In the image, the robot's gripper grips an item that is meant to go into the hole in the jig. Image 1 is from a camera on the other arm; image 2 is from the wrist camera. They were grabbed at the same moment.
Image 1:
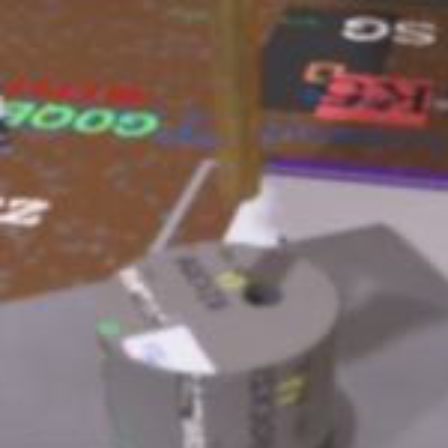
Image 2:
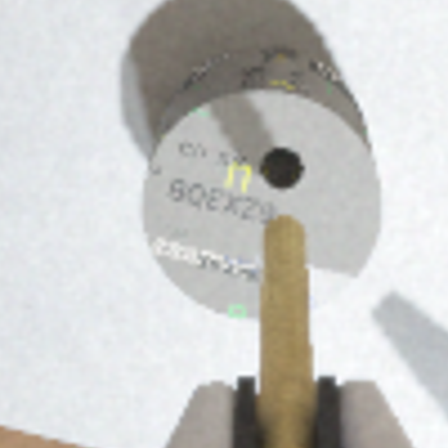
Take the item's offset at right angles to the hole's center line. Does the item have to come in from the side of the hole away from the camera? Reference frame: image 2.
Yes
